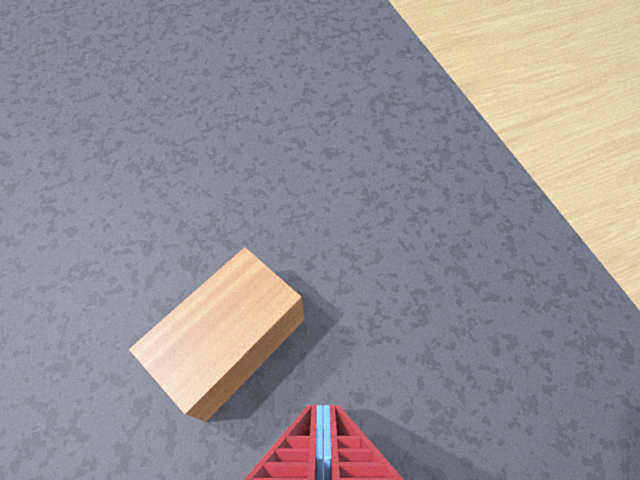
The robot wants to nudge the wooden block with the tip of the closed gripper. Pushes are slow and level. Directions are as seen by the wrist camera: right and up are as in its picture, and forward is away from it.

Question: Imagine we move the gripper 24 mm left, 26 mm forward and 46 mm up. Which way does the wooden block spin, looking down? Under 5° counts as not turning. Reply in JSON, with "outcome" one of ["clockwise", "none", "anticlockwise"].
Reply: {"outcome": "anticlockwise"}

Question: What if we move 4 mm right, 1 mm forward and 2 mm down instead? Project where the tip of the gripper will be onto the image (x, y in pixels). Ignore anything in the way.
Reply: [336, 434]
